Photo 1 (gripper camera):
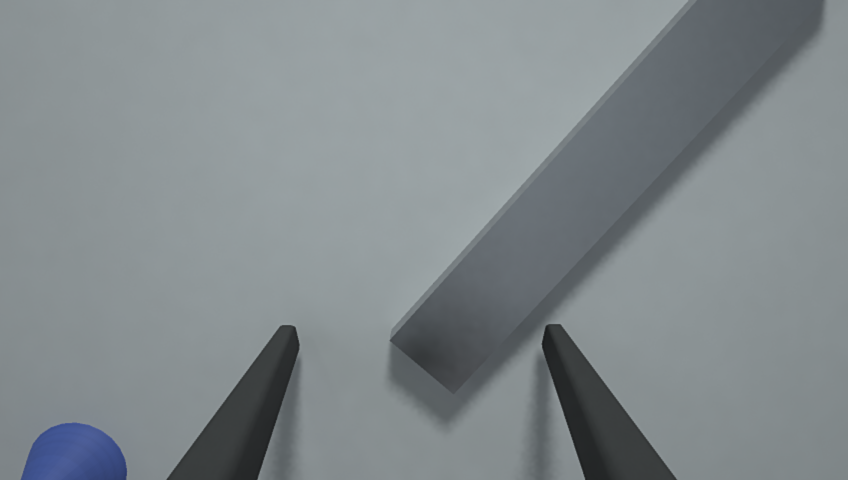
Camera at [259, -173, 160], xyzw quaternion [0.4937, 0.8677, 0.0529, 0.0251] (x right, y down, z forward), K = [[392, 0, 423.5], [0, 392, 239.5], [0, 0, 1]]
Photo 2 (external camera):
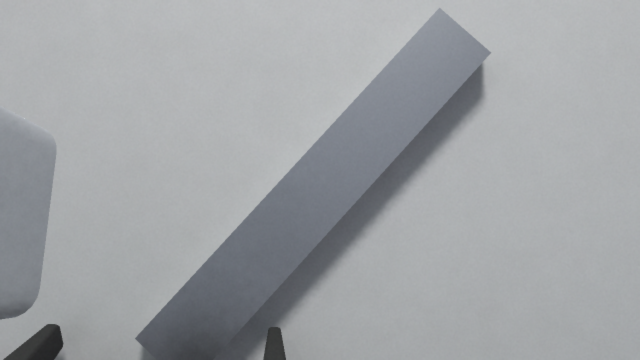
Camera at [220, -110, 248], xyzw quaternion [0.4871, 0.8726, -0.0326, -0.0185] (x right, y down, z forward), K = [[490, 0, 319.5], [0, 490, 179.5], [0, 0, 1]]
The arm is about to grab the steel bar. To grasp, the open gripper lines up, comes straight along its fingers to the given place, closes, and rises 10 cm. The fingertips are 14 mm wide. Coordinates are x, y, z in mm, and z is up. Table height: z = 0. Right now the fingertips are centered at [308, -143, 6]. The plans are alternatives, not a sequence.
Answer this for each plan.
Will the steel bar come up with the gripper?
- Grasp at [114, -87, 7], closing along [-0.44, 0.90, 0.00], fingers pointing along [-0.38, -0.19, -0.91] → No.
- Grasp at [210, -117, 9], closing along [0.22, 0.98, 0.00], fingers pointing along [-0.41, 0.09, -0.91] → Yes.
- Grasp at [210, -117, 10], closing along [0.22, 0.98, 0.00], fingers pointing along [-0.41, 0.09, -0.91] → Yes.
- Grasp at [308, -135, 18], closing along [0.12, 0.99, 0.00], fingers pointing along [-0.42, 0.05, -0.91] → No.
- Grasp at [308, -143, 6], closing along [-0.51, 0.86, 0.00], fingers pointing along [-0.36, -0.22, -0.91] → No.
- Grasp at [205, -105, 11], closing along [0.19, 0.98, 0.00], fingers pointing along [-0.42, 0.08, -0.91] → Yes.
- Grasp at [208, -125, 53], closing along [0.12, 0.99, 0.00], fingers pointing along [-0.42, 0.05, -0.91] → No.
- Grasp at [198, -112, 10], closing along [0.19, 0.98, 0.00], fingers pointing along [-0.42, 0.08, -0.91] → Yes.
